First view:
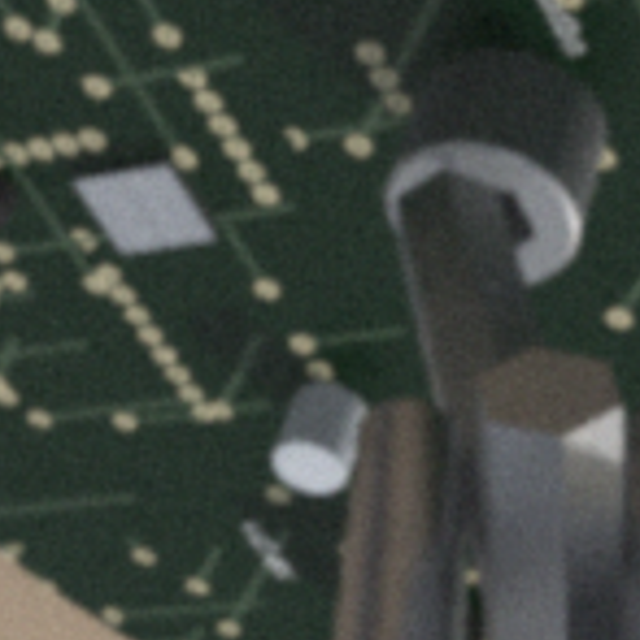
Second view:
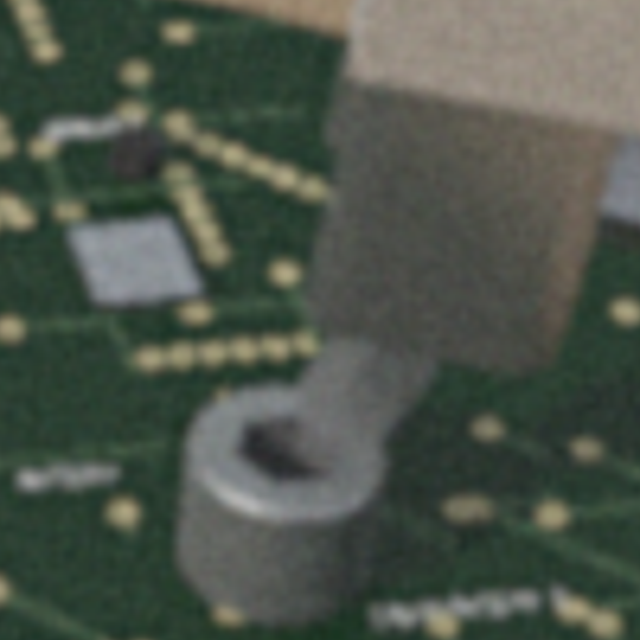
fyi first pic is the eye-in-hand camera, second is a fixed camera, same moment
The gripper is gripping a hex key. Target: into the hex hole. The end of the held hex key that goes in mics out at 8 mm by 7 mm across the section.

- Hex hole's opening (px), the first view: (480, 220)
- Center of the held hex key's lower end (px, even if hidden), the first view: (445, 212)
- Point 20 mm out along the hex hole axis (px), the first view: (411, 430)
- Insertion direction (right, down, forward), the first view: [0.22, -0.70, 0.68]
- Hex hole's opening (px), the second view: (287, 449)
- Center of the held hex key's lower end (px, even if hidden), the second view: (346, 407)
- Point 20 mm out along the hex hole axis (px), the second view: (315, 237)
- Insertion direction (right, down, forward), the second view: [0.01, 0.82, 0.57]
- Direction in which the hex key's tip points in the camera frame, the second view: [-0.11, 0.51, 0.85]
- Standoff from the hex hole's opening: 3.4 mm
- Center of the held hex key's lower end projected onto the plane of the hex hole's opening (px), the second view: (342, 443)
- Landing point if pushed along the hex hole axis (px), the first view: (457, 179)
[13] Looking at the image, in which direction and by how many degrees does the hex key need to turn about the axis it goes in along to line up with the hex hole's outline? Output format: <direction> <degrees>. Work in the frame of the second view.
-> counterclockwise 21
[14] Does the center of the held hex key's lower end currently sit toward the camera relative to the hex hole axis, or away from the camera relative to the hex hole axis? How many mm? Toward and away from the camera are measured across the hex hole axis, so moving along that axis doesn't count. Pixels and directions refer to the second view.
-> Away, 1.5 mm
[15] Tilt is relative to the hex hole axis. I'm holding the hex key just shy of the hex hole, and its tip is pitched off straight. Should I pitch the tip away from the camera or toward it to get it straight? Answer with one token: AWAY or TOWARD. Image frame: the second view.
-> TOWARD
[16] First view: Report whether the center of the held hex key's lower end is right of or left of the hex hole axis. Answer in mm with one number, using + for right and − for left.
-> -2.4
